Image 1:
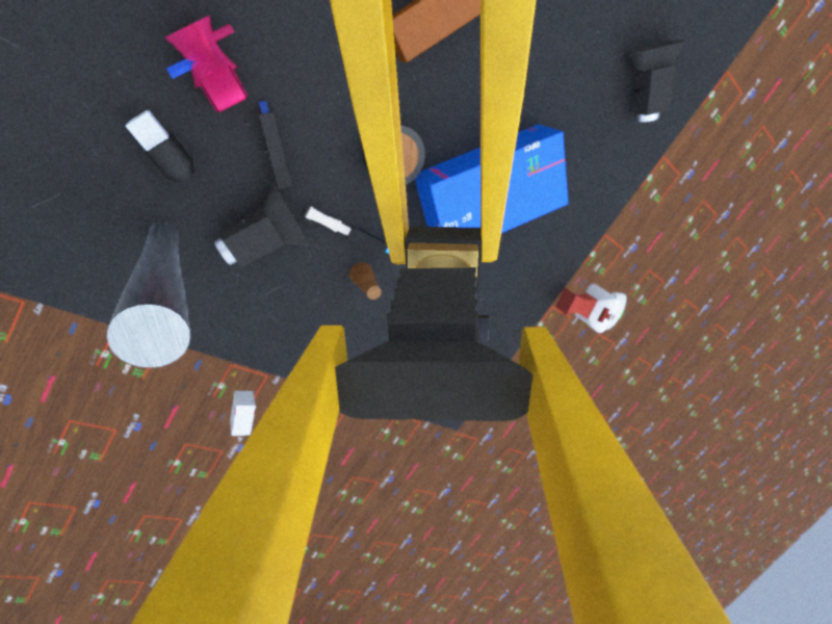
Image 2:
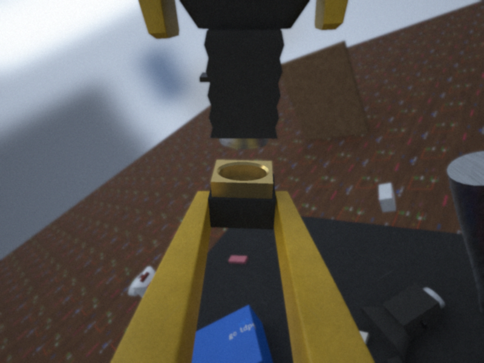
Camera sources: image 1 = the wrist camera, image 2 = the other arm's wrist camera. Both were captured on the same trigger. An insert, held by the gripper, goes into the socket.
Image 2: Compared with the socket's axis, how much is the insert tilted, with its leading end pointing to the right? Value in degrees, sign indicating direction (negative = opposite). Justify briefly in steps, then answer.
Leading end at [244, 142]
30 mm back along its center line: [244, 64]
If it were straight, that would be at [243, 64]
The difference has a component of 0.4 px to the right
At about 2.83 px/mm, that's 0.4 / 2.83 = 0.1 mm
Its tail end leans asin(0.1 / 30) = 0° that way
Answer: 0
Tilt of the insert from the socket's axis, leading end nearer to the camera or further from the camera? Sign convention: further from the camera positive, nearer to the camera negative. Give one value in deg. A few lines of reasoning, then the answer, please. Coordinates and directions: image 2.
Leading end at [244, 142]
30 mm back along its center line: [244, 64]
If it were straight, that would be at [243, 64]
The difference has a component of 0.5 px further from the camera
At about 0.61 px/mm, that's 0.5 / 0.61 = 0.8 mm
Its tail end leans asin(0.8 / 30) = 2° that way, so its leading end points nearer to the camera
Answer: -2
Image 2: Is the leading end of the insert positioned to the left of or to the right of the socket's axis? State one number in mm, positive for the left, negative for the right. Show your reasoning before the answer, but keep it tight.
Leading end at [244, 142], socket at [242, 170]
Gap along the axis ≈ 13.3 mm
Pushed straight in, it lands at [244, 170]
Its miss has a component of 1.1 px to the right
Scale that way ≈ 2.29 px/mm
Offset = 1.1 / 2.29 = 0.5 mm
Answer: -0.5
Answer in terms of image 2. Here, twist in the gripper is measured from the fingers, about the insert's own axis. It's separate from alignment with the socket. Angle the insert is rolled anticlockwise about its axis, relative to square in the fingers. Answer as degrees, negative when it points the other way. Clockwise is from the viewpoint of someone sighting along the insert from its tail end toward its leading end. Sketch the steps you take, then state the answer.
Across its leading end, its midline runs from [221, 142] to [267, 142]
Square in the fingers, that would run from [221, 141] to [267, 142]
So it's rolled about 2° anticlockwise
Answer: 2
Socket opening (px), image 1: [442, 274]
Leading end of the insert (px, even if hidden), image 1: [439, 290]
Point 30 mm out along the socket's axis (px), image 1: [438, 310]
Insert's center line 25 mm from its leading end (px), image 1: [435, 327]
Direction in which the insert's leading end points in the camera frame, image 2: [0.00, 0.84, 0.54]
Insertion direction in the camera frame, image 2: [0.00, 0.82, 0.57]
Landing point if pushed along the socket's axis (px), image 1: [440, 276]
